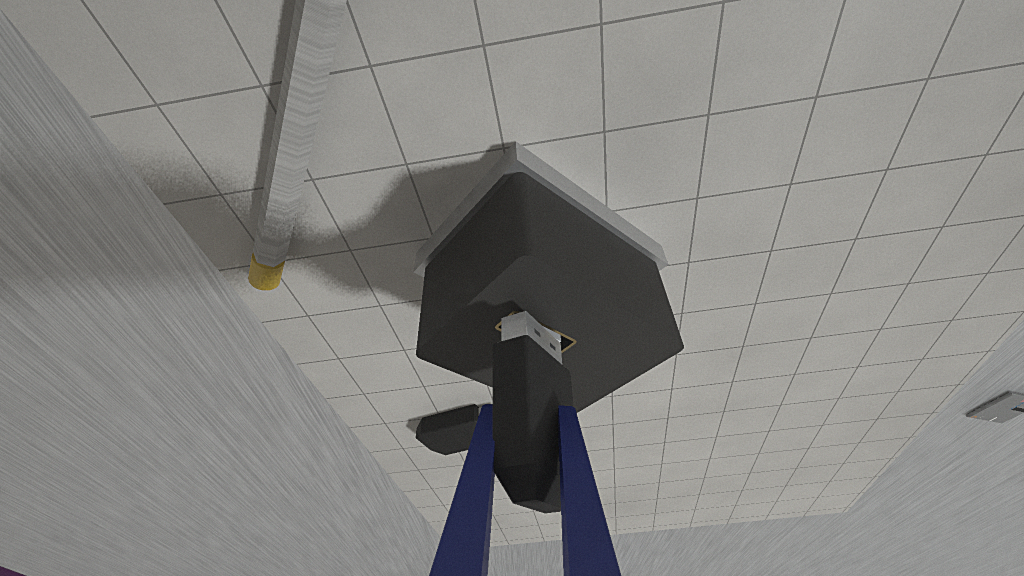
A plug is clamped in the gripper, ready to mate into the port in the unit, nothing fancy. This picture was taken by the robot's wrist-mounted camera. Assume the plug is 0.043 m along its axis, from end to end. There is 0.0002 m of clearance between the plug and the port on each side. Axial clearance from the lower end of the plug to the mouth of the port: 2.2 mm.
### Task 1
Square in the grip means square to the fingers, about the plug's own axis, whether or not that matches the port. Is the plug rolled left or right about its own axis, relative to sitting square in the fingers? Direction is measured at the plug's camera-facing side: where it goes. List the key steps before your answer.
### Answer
Across its tip, its midline runs from (520, 334) to (544, 327)
Square in the fingers, that would run from (518, 331) to (545, 330)
So it's rolled about 28° left
So: left
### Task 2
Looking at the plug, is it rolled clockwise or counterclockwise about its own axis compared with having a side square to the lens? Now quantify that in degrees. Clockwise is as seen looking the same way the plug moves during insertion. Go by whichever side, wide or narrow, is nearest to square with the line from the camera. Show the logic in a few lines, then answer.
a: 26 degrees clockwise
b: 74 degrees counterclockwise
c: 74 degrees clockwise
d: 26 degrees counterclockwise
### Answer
Across its tip, its midline runs from (520, 334) to (544, 327)
Square to the camera, that would run from (518, 331) to (545, 330)
So it's rolled about 26° counterclockwise
So: d
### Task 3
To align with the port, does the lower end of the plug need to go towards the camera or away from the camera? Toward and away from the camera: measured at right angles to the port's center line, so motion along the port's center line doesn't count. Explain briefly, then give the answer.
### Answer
Tip at (532, 330), port at (536, 334)
Gap along the axis ≈ 2.2 mm
Pushed straight in, it lands at (531, 324)
Its miss has a component of 10.8 px towards the camera
Scale that way ≈ 2.31 px/mm
Offset = 10.8 / 2.31 = 4.7 mm
So: away
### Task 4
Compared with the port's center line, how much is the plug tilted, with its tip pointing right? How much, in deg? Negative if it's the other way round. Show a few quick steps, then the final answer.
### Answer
Tip at (532, 330)
30 mm back along its center line: (537, 445)
If it were straight, that would be at (541, 435)
The difference has a component of 4.2 px left
At about 4.4 px/mm, that's 4.2 / 4.4 = 1.0 mm
Its tail end leans asin(1.0 / 30) = 2° that way, so its tip points right
So: +2
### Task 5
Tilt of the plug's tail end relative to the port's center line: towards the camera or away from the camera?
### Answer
away
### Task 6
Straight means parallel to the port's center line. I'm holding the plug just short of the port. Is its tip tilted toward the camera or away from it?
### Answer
Toward the camera.
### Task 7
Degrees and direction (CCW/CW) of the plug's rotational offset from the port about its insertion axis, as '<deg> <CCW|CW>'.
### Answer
22 CW
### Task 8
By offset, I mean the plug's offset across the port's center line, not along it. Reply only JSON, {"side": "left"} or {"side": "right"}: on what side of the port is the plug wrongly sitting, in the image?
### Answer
{"side": "left"}
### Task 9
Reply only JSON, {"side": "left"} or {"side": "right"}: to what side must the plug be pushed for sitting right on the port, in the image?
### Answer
{"side": "right"}
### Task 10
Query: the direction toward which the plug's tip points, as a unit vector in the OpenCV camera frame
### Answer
[-0.03, -0.84, 0.54]
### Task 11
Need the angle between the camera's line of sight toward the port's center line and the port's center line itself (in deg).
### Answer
52
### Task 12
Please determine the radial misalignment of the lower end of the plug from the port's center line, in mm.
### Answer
4.8
